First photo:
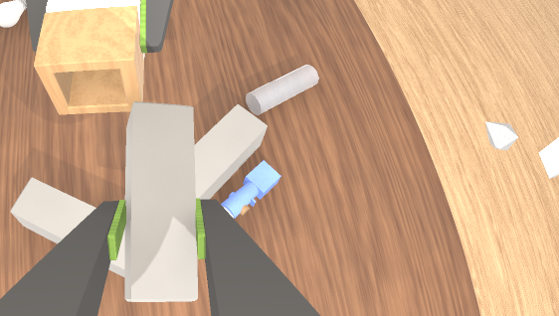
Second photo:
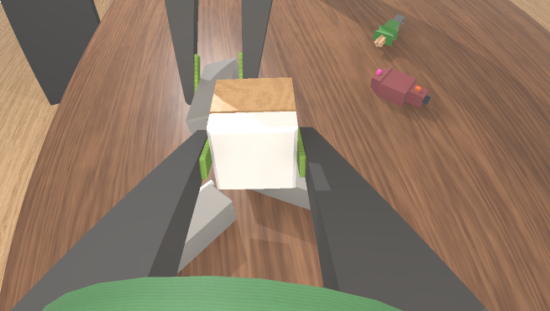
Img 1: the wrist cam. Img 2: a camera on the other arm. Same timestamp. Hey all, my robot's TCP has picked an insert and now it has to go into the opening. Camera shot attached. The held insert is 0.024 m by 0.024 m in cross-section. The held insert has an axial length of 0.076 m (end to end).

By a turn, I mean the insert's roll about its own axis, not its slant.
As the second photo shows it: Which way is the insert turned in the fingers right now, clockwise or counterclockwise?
Counterclockwise
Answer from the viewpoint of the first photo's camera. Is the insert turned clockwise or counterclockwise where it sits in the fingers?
Clockwise
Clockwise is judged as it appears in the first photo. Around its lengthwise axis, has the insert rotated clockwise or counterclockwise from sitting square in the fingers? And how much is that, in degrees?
13.0° clockwise
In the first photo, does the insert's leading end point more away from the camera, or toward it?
Away
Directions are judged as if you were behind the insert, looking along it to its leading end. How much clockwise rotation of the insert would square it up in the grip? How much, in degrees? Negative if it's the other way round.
-13.0
